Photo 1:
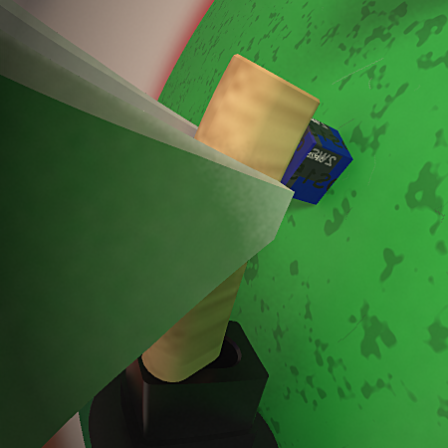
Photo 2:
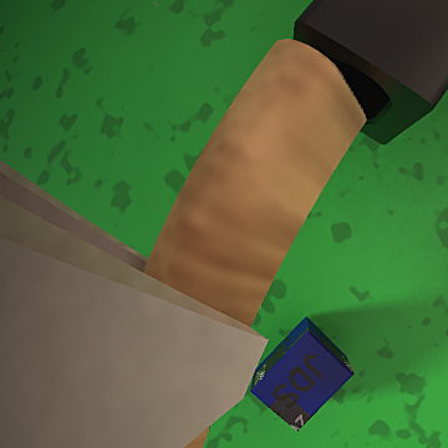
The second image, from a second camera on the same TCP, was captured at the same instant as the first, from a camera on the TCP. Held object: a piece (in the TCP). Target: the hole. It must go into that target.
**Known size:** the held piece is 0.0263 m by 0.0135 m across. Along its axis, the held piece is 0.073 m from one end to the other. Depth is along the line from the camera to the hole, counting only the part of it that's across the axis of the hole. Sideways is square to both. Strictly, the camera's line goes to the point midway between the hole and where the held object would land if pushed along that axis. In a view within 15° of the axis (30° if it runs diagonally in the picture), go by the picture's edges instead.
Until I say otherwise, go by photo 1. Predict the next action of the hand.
Twist the piece 30 degrees clockwise, as seen from its tail end. Move the piece 3.8 mm to the right and 6.5 mm away from the viewer. Then guide it straight in.
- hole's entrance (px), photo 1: (197, 348)
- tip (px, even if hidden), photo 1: (182, 354)
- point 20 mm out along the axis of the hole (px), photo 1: (210, 292)
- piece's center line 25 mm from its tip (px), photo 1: (199, 277)
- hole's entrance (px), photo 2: (348, 94)
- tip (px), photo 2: (325, 82)
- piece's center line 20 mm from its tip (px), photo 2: (259, 184)
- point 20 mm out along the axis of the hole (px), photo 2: (288, 187)
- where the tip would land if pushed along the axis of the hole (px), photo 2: (332, 72)
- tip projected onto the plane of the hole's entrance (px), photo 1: (181, 359)
